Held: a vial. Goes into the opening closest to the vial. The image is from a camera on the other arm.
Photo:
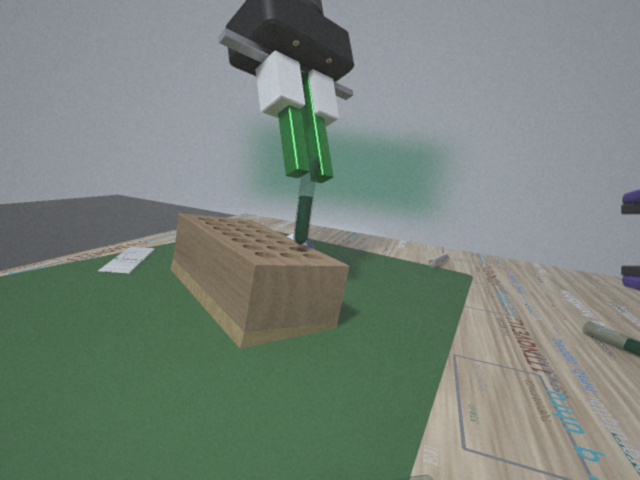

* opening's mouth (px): (298, 249)
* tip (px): (299, 244)
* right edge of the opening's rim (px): (308, 251)
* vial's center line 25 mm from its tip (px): (304, 212)
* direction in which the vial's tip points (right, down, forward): [-0.14, 0.97, 0.18]
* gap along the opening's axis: 3.2 mm
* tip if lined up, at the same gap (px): (299, 245)
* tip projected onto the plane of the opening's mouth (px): (299, 248)
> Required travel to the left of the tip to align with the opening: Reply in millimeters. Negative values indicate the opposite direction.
0.3
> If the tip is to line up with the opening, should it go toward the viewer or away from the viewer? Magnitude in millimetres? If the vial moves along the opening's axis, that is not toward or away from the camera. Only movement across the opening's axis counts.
Can't tell exactly from this view: somewhere between 12.0 mm toward and 5.0 mm away. A closer look or another angle would help.
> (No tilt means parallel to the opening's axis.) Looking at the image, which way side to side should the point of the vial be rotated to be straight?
Left
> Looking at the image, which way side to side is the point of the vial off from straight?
Right
